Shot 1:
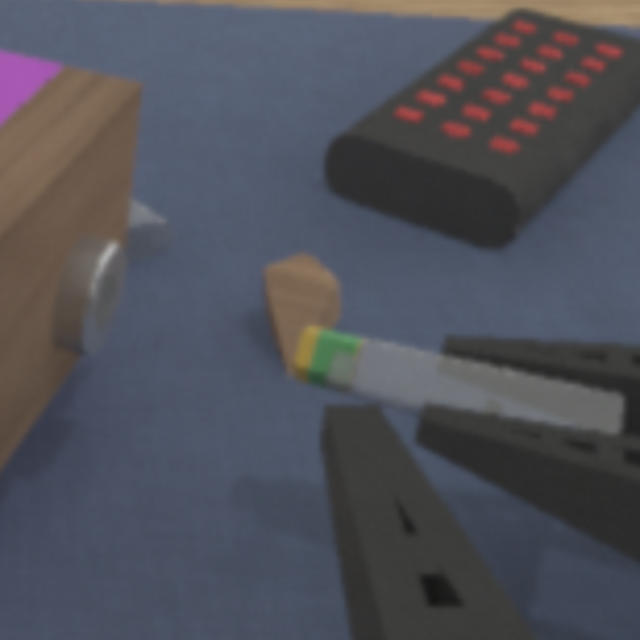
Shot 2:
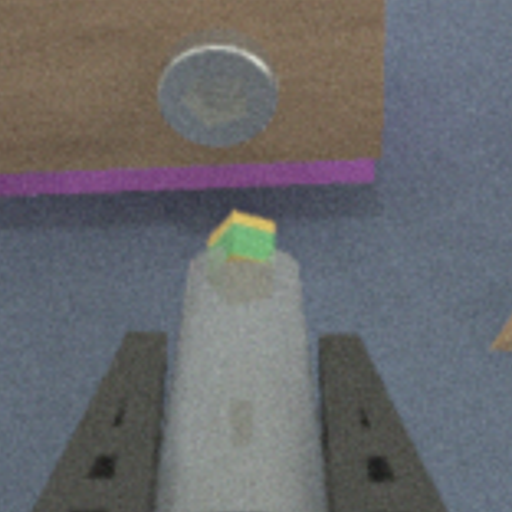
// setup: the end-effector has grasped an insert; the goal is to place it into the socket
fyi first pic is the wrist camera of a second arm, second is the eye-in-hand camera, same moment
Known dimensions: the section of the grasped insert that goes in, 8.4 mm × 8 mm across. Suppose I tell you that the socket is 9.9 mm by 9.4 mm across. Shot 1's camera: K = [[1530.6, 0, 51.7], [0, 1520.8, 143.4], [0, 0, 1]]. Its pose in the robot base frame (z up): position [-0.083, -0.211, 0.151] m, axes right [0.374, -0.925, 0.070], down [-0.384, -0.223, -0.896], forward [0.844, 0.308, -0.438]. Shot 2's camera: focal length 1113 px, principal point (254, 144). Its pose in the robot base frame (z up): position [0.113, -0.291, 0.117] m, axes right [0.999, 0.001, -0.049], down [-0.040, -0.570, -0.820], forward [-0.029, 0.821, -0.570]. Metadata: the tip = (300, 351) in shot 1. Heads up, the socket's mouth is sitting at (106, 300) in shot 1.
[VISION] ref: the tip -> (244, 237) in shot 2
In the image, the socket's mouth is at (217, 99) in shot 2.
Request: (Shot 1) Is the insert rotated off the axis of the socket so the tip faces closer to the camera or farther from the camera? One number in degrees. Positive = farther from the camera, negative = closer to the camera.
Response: 0.0
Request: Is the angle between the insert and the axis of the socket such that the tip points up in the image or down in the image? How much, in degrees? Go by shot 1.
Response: 0.0°
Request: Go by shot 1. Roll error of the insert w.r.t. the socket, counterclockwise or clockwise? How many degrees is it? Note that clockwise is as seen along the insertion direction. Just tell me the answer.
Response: 3.7° clockwise
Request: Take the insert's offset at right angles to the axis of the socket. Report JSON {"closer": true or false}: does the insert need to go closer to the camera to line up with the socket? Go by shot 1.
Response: {"closer": true}
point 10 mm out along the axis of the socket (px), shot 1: (170, 317)
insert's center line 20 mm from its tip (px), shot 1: (437, 388)
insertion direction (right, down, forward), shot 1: [-0.92, -0.22, 0.31]
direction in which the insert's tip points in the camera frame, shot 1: [-0.92, -0.22, 0.31]
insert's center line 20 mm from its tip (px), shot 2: (242, 351)
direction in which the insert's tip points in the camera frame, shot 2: [0.00, -0.57, 0.82]
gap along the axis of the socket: 29.0 mm
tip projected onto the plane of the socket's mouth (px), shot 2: (245, 111)
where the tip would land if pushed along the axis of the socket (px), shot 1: (114, 301)
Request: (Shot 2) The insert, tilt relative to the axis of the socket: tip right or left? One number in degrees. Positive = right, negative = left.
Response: 0.0
